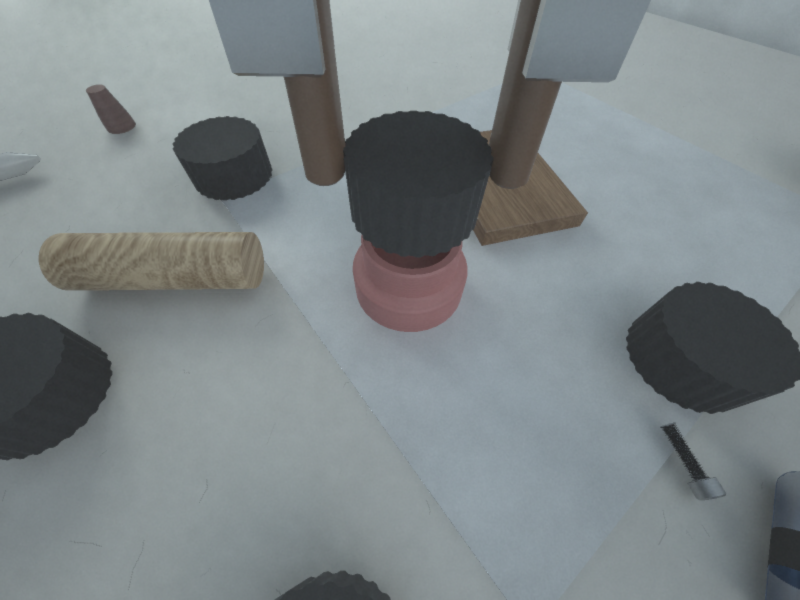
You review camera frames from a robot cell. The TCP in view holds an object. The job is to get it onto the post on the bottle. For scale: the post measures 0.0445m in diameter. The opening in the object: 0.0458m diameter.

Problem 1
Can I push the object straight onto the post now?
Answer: Yes. It's lined up and straight, so slide it straight on.
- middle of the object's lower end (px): (413,209)
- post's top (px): (412,236)
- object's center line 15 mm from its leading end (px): (416,177)
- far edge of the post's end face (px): (414,203)
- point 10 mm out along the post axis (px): (413,218)
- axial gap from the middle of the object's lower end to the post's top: 14.8 mm
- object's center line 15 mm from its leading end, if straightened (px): (415,177)
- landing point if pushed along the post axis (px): (412,236)
